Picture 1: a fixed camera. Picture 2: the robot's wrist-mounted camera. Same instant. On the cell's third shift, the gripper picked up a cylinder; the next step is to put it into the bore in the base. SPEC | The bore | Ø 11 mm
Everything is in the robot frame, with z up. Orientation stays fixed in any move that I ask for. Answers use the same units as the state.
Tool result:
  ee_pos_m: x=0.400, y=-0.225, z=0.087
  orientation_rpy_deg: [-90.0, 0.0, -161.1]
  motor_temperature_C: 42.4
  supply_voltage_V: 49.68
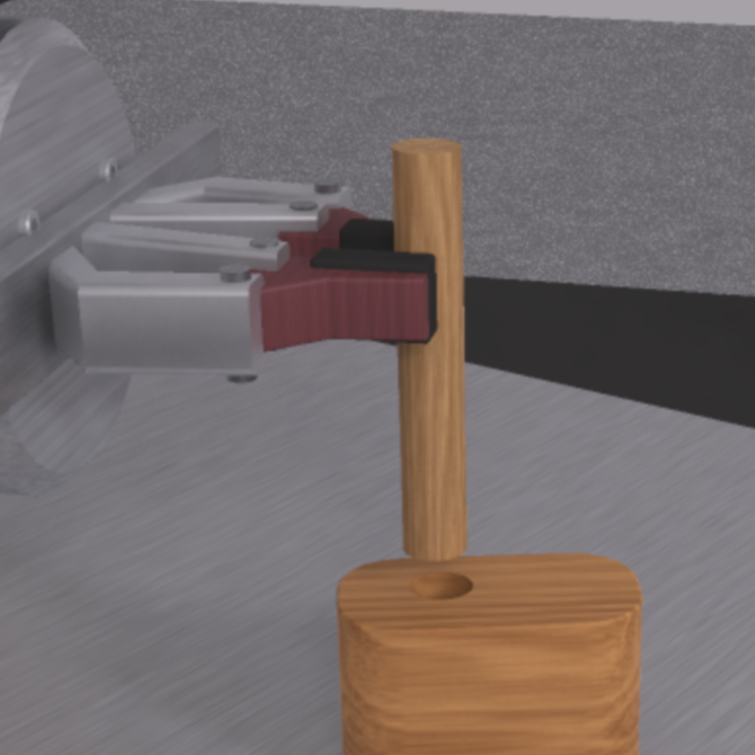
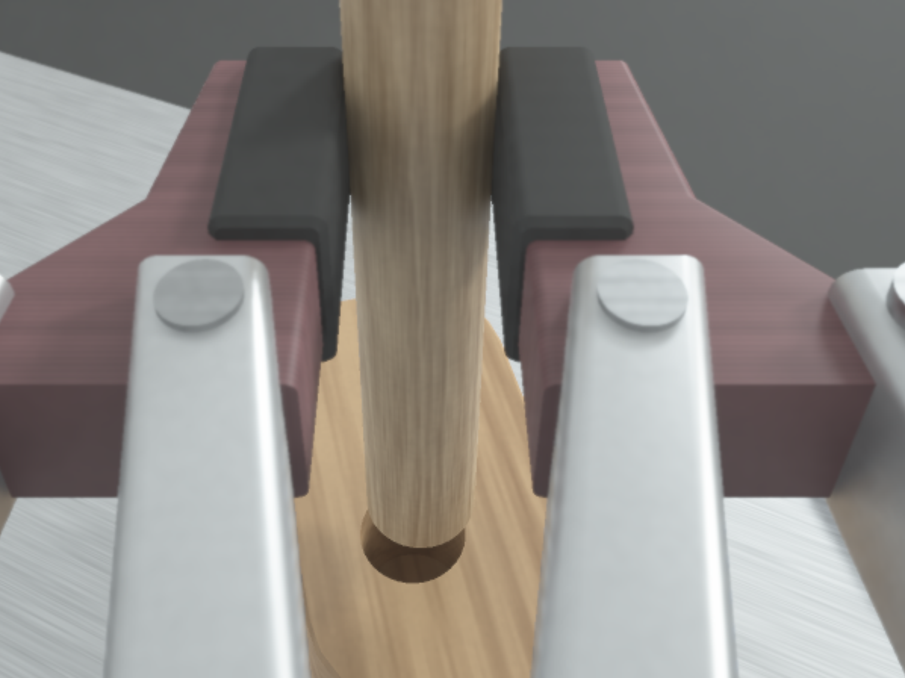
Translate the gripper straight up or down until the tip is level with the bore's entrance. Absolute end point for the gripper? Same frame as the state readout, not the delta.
x=0.400, y=-0.225, z=0.080
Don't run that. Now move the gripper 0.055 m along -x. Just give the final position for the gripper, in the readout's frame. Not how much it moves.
x=0.345, y=-0.225, z=0.087
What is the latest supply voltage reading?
49.68 V
